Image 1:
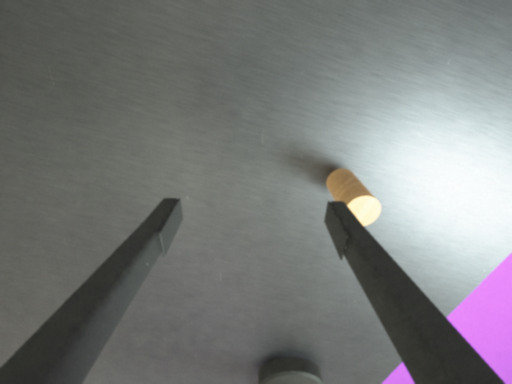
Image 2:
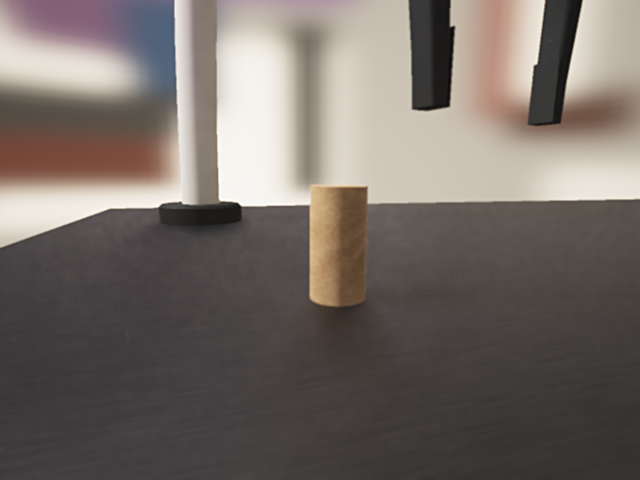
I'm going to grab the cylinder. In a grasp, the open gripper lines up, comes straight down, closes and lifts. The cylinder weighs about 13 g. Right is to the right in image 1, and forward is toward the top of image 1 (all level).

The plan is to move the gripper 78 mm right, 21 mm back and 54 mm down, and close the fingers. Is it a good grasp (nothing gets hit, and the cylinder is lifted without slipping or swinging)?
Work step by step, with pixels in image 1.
Open fingertips: (307, 195) and (406, 197)
Their height above the table: 26 mm
Way in: clear.
The fingers overlap it by 23 mm from their tips.
Width at the pads: 23 mm
Once gripped, the pads press on it head-on.
Weight: about 13 g
Center of mass: (350, 194), 1 mm horizontally from the middle of where it's gripped
The pads can hold that.
Answer: Yes
